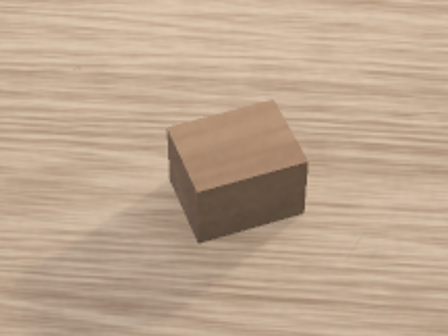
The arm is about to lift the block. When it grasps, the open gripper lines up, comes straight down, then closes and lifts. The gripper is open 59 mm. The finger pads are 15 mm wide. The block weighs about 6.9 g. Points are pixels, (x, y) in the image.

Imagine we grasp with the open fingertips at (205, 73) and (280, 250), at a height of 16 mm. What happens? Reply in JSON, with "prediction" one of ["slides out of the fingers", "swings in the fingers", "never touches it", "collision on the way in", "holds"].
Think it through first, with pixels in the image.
Way in: clear.
The fingers overlap it by 3 mm from their tips.
Width at the pads: 21 mm
Once gripped, the pads press on it head-on.
Weight: about 6.9 g
Center of mass: (236, 171), 0 mm horizontally from the middle of where it's gripped
The pads can hold that.
Answer: {"prediction": "holds"}
